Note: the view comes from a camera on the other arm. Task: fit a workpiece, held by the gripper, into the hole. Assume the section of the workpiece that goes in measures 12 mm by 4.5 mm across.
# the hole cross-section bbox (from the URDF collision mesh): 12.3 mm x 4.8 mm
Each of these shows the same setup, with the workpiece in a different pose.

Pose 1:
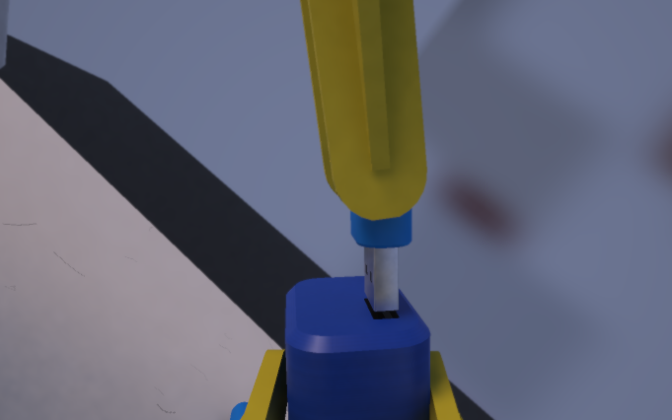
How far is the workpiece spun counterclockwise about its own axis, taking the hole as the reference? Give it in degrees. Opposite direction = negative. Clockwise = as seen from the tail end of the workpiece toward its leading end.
0
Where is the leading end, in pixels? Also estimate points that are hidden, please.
(380, 301)

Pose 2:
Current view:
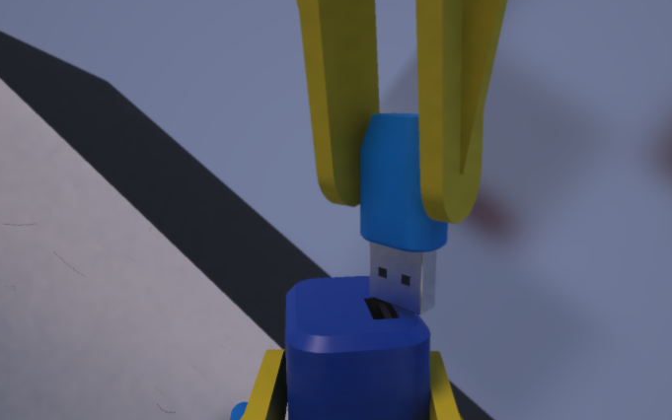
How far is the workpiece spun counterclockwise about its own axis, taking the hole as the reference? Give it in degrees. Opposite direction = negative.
39
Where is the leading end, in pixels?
(401, 301)

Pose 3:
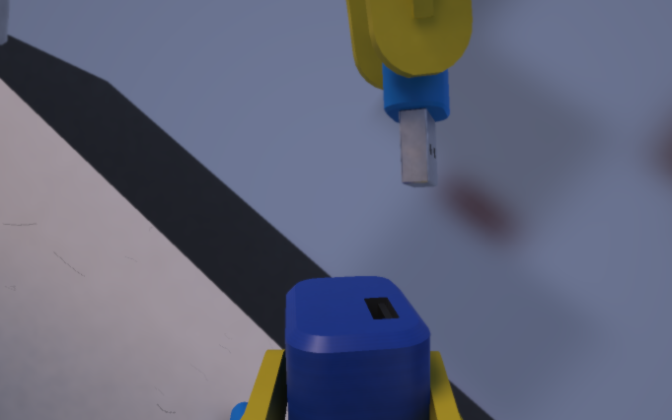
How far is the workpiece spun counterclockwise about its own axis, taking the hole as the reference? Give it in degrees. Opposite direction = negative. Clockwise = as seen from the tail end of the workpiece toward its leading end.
-23
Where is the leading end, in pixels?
(420, 185)

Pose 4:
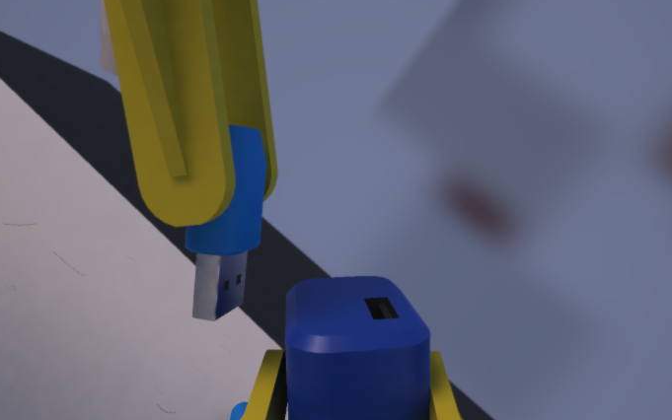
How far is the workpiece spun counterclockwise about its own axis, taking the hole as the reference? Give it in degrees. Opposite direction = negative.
-19
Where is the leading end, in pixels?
(218, 310)

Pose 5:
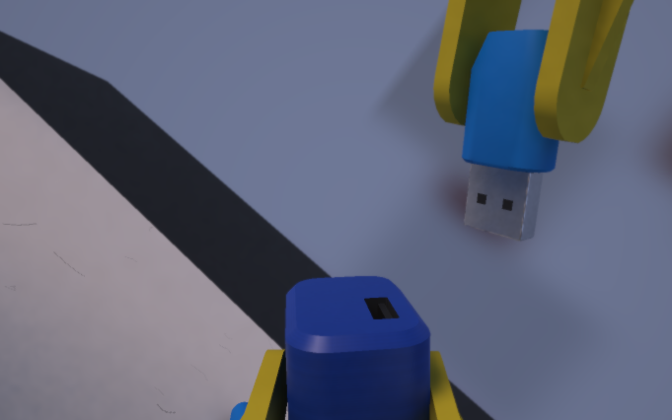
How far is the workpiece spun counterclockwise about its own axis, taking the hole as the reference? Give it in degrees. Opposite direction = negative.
34
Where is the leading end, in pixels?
(497, 231)

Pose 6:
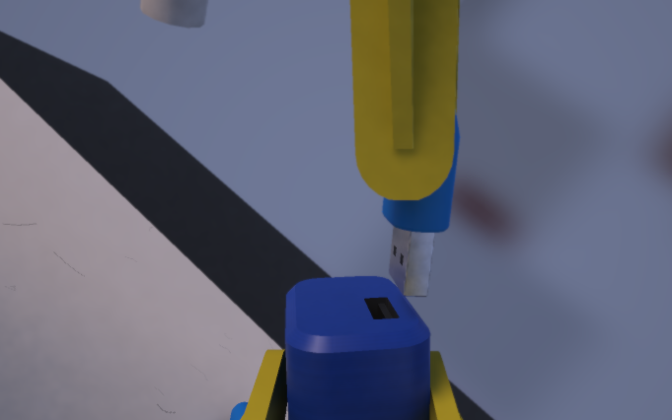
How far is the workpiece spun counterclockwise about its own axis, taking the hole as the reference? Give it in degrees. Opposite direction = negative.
2
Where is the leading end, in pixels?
(406, 284)

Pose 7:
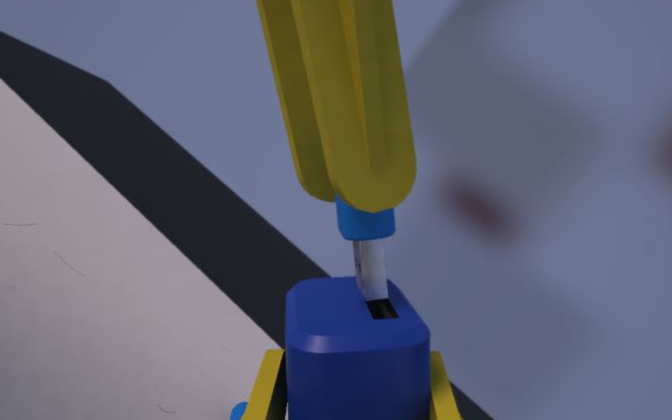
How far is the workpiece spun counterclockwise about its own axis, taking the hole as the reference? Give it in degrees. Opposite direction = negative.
0
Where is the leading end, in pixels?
(371, 291)

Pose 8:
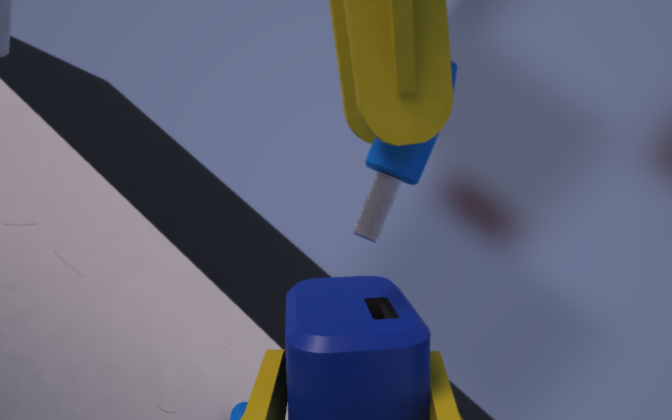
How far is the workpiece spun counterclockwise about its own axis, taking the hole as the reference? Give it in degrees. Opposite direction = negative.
-10
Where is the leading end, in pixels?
(364, 235)
